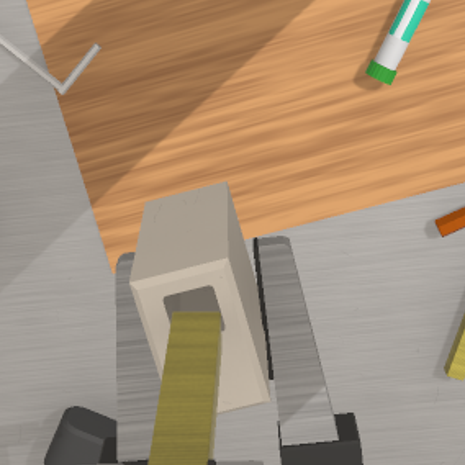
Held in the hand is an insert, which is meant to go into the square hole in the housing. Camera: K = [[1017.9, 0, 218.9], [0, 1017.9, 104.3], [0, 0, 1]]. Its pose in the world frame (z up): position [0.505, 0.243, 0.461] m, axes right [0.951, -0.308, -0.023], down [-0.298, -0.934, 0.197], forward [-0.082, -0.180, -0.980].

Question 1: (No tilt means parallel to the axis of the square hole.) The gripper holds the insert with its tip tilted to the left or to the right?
The tip is tilted to the right.
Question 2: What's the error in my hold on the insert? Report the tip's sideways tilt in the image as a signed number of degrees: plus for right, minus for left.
2.4°
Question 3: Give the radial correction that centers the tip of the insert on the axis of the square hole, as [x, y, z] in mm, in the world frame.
[0.1, 2.1, 0.2]
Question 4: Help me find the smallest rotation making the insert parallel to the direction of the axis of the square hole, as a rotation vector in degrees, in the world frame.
[-6, 5, 0]
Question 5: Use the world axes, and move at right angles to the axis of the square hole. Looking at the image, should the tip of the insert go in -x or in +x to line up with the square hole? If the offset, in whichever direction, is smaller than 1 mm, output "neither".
neither
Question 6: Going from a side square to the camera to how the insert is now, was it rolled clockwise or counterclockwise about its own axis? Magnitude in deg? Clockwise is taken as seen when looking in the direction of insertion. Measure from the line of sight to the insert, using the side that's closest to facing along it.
counterclockwise, 7.3°
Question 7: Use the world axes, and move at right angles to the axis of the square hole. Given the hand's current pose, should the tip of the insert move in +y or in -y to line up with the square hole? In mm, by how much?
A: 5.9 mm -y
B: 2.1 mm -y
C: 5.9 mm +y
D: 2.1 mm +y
D
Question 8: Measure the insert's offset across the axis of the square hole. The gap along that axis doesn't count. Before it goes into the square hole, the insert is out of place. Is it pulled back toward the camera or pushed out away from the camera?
Pushed out
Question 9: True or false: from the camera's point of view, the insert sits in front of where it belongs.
False
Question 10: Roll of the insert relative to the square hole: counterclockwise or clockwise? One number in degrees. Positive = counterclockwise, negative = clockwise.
-14.5
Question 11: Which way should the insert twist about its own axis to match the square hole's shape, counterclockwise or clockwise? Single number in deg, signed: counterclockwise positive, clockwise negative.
14.5
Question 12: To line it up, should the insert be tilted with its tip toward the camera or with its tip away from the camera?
Tilt it 7.7° with its tip away from the camera.
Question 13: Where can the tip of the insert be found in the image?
(197, 331)
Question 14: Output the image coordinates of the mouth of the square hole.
(194, 313)
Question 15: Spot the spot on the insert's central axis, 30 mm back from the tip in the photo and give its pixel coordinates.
(182, 452)
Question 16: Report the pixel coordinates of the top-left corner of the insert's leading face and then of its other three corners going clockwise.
(172, 311), (221, 311), (221, 352), (174, 351)
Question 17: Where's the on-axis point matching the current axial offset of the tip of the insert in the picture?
(193, 321)
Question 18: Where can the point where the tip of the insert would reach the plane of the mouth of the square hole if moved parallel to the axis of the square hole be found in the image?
(197, 324)
